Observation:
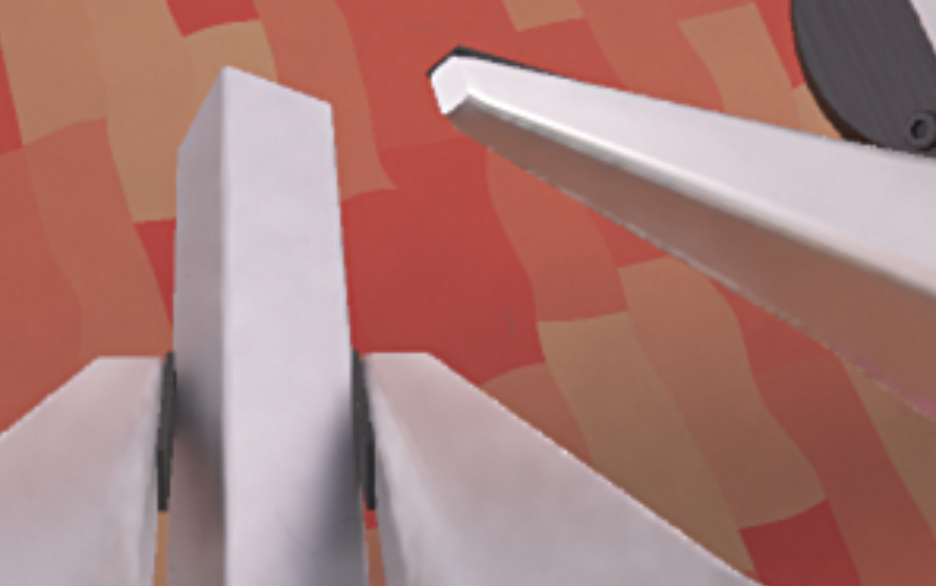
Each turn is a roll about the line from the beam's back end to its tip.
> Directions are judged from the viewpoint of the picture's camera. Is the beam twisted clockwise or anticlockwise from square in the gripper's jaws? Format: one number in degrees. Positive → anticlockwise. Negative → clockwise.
-25

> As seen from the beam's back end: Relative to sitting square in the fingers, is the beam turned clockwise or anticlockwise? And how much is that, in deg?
25° clockwise

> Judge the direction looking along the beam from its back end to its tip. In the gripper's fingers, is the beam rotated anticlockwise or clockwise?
clockwise
